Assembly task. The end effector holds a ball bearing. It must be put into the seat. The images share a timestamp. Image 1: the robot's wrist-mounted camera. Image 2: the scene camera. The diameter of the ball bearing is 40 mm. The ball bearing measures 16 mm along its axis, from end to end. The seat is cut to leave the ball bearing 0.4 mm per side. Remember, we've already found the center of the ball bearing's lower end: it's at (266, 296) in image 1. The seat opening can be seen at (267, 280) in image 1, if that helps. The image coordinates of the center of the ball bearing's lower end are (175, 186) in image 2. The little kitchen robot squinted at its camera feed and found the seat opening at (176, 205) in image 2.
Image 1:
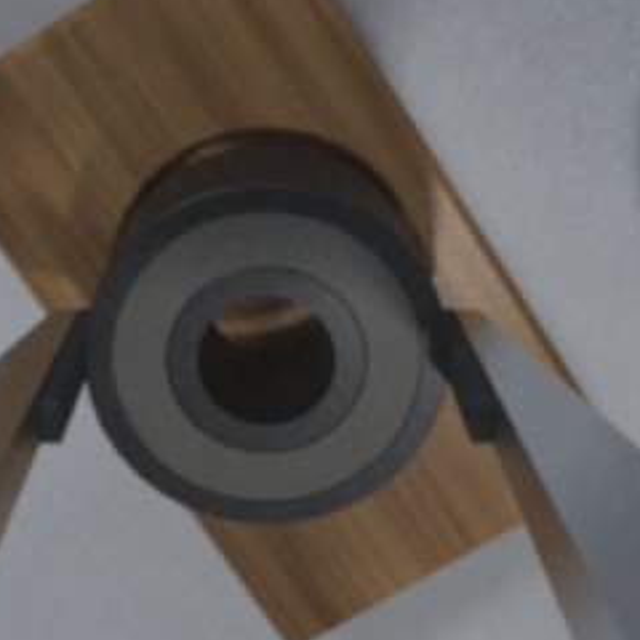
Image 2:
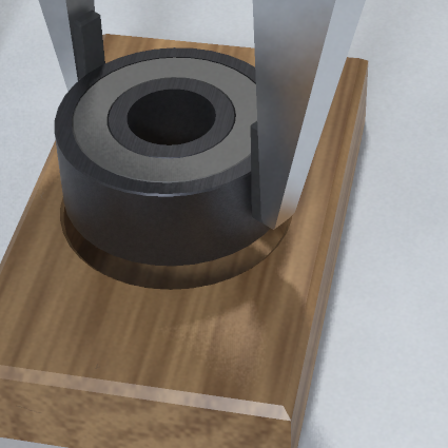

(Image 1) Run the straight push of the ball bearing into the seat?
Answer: Yes. It's lined up and straight, so push it straight in.
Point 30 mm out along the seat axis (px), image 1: (267, 410)
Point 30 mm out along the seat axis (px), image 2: (167, 72)
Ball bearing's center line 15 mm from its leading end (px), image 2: (171, 120)
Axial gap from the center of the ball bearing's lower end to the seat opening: 4.6 mm
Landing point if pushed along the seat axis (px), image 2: (176, 205)
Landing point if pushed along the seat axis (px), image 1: (266, 281)
